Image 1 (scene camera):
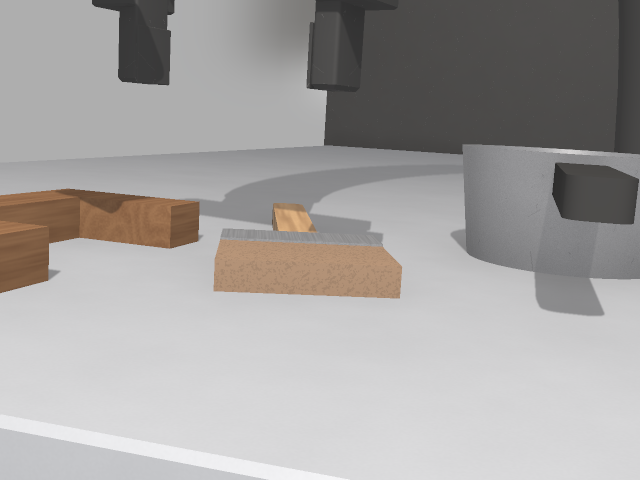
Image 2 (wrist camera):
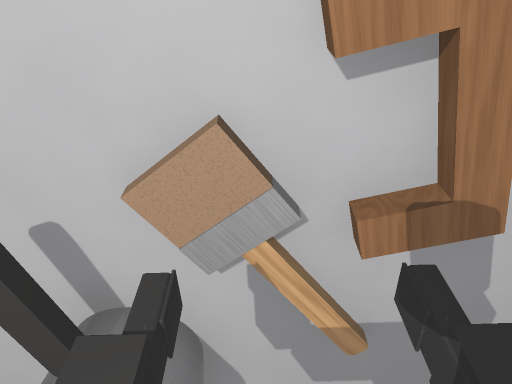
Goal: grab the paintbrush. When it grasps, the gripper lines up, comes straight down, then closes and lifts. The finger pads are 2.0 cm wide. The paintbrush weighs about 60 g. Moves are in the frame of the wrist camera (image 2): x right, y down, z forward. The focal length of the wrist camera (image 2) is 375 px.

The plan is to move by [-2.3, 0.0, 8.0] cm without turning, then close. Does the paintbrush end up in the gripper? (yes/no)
yes

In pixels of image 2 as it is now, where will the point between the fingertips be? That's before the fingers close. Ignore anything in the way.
[239, 252]

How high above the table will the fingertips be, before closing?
0.7 cm
